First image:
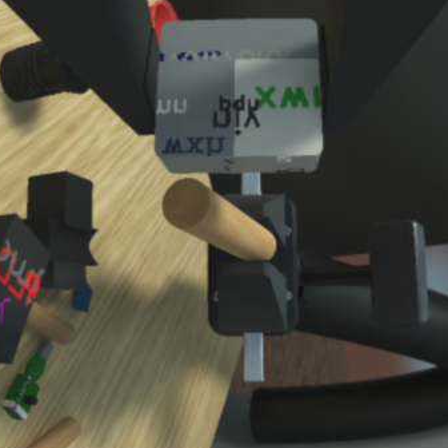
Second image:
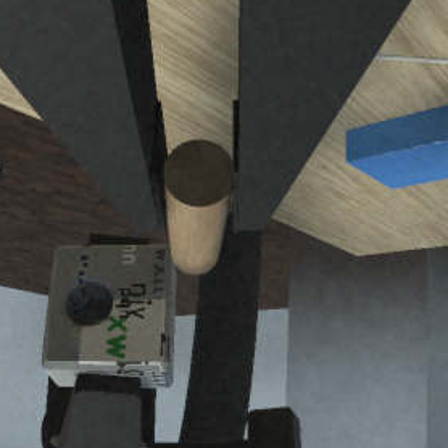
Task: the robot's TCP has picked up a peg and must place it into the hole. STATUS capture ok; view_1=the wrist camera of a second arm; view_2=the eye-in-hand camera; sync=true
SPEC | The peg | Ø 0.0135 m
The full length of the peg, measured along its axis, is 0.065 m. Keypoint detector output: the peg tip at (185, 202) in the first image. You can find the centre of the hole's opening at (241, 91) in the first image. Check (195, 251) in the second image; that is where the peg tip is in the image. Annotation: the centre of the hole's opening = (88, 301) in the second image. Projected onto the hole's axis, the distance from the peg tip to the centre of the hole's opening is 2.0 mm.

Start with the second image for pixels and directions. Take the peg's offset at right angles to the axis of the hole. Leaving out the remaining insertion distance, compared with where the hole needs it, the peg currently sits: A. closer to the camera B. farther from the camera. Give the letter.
B
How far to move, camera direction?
5 mm toward the camera.
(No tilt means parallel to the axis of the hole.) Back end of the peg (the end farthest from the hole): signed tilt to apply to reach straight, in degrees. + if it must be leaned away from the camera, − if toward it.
16°
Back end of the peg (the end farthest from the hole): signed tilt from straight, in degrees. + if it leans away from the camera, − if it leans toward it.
-16°
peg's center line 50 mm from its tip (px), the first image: (245, 238)
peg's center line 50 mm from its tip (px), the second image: (197, 197)
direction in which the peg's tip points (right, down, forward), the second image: [-0.09, 0.19, 0.98]
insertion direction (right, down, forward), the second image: [-0.02, 0.45, 0.89]
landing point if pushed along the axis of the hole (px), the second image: (195, 254)
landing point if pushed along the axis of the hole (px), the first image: (184, 201)
